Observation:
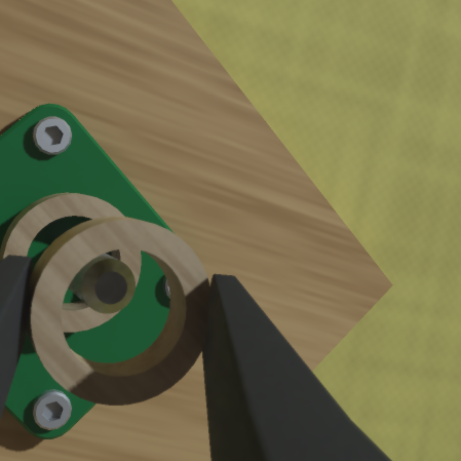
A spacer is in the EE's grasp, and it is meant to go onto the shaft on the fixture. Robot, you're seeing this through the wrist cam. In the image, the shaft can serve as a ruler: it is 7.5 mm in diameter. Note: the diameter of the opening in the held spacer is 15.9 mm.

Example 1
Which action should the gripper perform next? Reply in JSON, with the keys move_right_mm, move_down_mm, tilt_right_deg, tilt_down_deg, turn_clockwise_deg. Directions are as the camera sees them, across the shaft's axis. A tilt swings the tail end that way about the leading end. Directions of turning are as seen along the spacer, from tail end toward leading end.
{"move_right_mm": 0.1, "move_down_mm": -1.8, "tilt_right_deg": 0, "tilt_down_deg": 0, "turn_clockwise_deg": 0}
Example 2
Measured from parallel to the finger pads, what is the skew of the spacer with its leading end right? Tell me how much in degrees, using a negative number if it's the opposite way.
-14
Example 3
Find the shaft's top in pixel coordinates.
(111, 287)
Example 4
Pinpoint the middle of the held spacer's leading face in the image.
(112, 303)
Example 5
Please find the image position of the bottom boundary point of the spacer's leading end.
(113, 390)
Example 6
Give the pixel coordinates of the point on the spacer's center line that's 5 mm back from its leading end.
(121, 309)
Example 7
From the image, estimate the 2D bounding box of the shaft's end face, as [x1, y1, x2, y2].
[95, 271, 127, 304]
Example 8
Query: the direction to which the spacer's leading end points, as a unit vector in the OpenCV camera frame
[-0.35, -0.01, 0.94]
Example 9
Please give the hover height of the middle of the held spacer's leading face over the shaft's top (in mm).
1 mm
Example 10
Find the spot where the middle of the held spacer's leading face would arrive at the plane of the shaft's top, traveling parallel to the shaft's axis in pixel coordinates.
(110, 301)
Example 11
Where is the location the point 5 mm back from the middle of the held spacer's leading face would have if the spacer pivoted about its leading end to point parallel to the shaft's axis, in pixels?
(121, 309)
